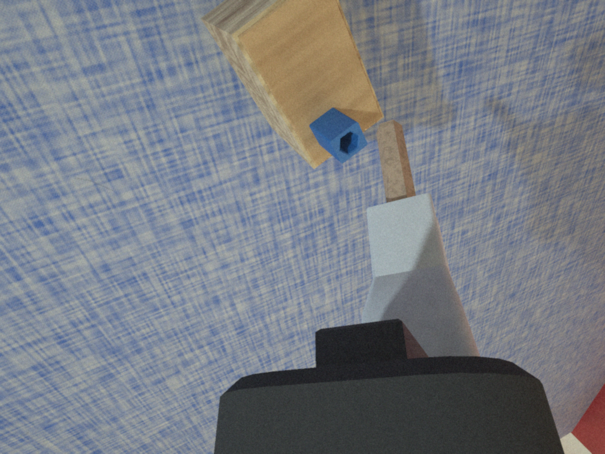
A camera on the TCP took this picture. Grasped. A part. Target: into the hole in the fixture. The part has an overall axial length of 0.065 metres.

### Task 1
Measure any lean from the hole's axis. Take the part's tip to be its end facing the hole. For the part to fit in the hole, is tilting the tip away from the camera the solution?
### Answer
No
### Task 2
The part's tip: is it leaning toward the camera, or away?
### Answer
away
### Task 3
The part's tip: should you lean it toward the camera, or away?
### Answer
toward
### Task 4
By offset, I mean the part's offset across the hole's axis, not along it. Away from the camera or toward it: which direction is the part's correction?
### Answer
Away from the camera.
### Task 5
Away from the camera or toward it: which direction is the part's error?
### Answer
Toward the camera.
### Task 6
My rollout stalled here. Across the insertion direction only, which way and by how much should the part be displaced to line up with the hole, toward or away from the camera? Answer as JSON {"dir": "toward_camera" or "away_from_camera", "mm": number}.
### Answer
{"dir": "away_from_camera", "mm": 5}
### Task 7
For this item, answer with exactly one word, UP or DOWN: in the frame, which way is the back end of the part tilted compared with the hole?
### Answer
DOWN
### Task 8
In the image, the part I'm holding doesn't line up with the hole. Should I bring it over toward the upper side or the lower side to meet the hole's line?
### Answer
lower
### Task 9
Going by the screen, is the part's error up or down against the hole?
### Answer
The error is up on the screen.
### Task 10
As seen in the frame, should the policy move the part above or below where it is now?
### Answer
Below
